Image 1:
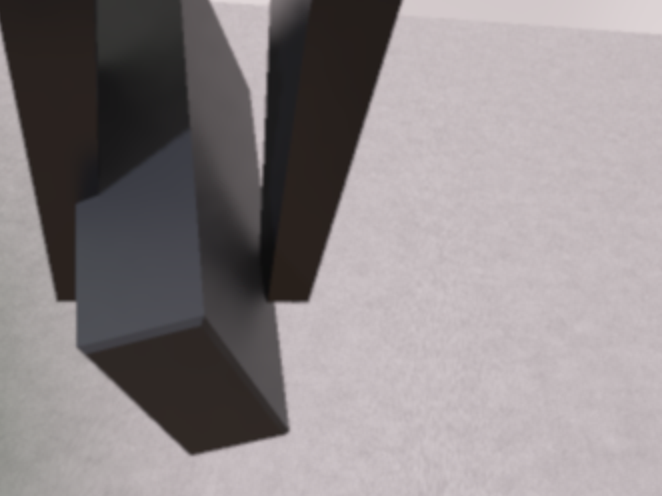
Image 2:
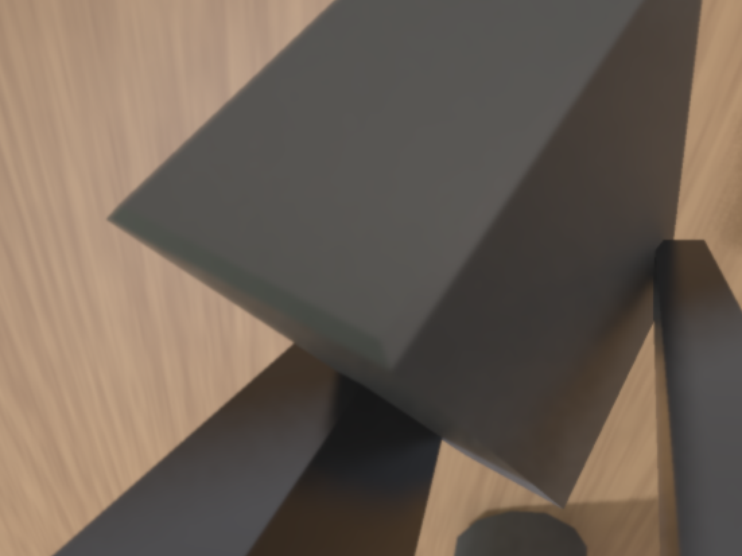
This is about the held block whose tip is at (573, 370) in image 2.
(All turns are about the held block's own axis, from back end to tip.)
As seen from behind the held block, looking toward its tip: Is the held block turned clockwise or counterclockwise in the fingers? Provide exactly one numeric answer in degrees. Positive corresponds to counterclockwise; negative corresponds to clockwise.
-26
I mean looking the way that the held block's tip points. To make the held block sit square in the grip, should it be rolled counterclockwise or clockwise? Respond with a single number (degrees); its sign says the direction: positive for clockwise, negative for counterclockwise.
-26
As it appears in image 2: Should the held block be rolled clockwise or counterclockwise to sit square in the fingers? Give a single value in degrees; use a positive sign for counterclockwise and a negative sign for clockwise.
26
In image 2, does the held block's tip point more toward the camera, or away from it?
Away
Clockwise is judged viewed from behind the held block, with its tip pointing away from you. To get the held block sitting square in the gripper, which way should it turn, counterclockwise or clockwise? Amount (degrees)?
26 degrees counterclockwise
